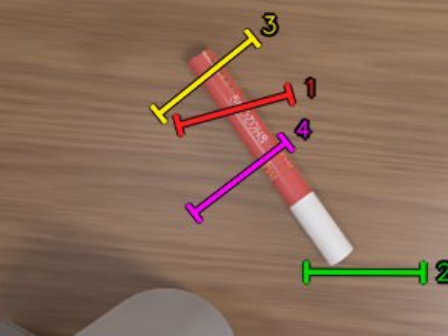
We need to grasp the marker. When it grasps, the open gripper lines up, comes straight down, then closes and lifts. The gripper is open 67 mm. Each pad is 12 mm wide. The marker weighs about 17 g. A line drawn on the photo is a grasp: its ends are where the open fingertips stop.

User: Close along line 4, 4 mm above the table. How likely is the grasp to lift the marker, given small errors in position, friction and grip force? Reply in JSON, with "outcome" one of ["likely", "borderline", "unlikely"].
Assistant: {"outcome": "likely"}
